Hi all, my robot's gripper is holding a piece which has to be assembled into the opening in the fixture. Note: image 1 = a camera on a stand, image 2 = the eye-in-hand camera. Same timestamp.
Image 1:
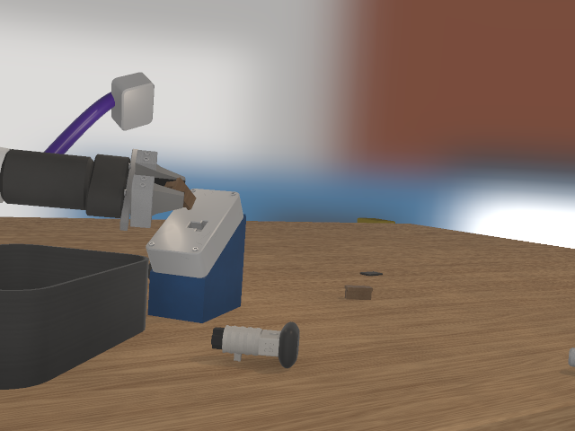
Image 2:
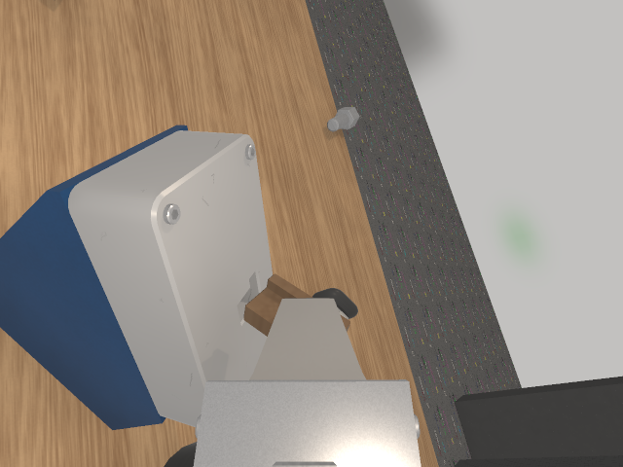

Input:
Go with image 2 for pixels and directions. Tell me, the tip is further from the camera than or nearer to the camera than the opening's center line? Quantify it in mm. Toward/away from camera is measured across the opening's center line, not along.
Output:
18.2 mm nearer

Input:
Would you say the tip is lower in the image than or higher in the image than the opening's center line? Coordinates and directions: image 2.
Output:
Higher

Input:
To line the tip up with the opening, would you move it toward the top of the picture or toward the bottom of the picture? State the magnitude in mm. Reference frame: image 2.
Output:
0.7 mm down
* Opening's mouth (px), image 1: (196, 225)
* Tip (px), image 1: (187, 204)
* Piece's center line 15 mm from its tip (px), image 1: (178, 193)
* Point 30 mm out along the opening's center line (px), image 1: (189, 196)
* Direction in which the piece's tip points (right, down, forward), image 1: [0.41, 0.64, 0.65]
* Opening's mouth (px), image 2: (250, 300)
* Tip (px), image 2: (258, 299)
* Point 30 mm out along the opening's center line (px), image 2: (330, 316)
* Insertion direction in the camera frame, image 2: [-0.94, -0.13, 0.31]
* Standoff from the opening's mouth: 11.0 mm
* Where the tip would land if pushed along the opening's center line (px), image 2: (226, 293)
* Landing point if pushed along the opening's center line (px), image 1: (190, 214)
